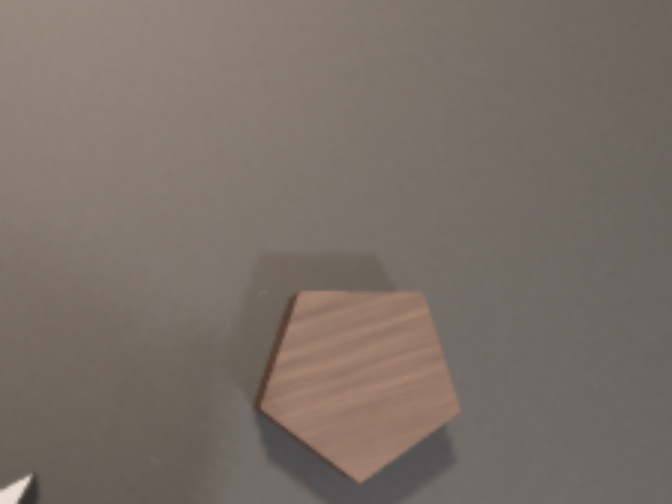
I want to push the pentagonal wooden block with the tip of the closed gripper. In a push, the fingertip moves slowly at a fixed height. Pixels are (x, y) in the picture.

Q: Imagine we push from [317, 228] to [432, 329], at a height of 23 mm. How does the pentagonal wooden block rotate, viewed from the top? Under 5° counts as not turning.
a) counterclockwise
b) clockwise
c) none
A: b
